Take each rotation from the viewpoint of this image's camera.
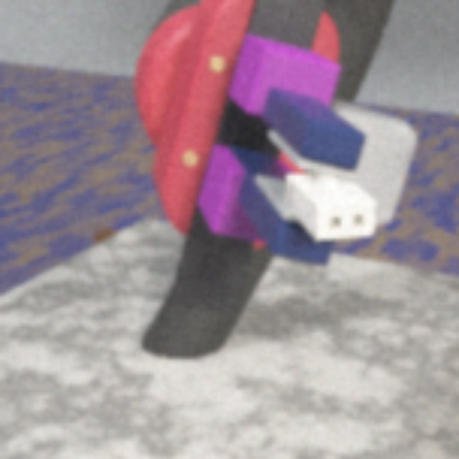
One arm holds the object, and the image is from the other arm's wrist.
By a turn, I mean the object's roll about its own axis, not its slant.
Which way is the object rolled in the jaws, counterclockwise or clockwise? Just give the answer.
counterclockwise
